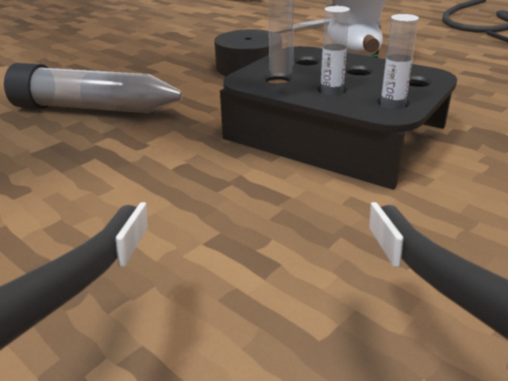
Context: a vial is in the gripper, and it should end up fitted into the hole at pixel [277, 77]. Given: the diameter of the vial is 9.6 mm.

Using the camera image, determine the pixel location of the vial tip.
(281, 72)
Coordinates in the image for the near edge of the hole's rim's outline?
(277, 82)
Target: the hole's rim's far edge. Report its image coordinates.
(277, 73)
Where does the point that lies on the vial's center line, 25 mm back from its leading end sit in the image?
(280, 8)
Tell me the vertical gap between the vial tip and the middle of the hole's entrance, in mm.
9.5 mm
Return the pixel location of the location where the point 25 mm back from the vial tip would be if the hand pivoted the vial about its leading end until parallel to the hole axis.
(281, 8)
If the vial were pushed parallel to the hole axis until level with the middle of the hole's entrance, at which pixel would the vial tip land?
(281, 94)
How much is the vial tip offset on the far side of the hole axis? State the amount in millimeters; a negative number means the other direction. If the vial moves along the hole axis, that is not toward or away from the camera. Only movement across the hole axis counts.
-19.4
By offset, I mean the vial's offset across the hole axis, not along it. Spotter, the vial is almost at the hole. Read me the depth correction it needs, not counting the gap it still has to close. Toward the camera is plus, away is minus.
-19.4 mm
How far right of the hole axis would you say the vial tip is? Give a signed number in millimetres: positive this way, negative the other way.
1.5
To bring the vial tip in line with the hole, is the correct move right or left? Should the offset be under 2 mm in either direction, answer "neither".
neither
